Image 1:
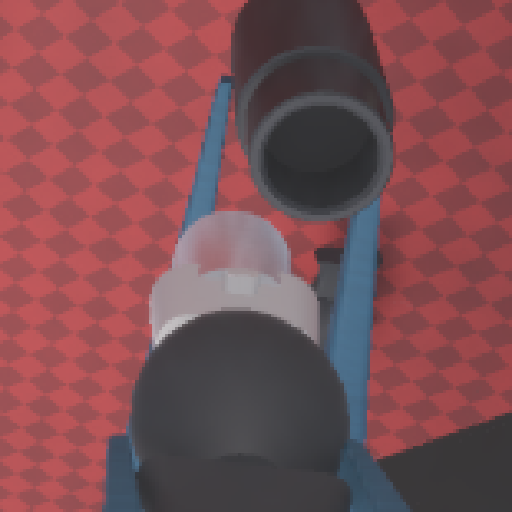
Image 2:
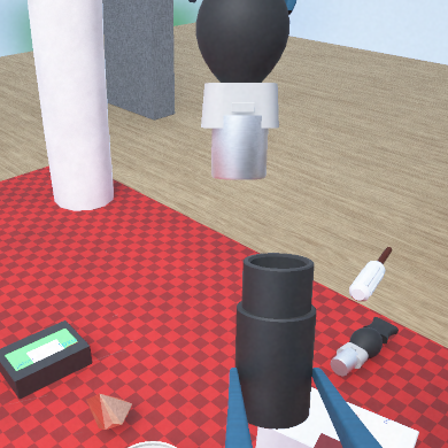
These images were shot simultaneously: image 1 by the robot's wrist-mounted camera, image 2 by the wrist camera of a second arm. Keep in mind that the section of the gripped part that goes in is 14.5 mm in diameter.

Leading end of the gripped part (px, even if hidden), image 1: [231, 259]
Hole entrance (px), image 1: [321, 159]
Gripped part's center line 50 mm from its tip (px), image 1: [242, 500]
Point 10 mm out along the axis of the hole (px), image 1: [327, 190]
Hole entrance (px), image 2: [278, 260]
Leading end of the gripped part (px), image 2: [238, 177]
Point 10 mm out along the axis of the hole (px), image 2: [279, 226]
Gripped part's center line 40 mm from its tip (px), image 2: [242, 11]
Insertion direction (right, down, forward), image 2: [0.00, 0.96, 0.27]
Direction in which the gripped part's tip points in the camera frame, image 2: [0.00, 0.96, 0.27]
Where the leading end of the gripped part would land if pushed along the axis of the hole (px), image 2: [236, 264]
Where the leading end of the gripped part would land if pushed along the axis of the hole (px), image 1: [227, 179]
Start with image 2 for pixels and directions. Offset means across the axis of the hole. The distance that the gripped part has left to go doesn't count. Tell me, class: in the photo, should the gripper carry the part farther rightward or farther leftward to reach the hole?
It should carry it farther rightward.
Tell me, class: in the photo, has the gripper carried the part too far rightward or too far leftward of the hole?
It has carried it too far leftward.
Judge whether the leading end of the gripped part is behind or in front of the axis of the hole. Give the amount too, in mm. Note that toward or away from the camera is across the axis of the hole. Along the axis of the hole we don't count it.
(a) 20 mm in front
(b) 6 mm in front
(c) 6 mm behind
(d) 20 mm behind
b
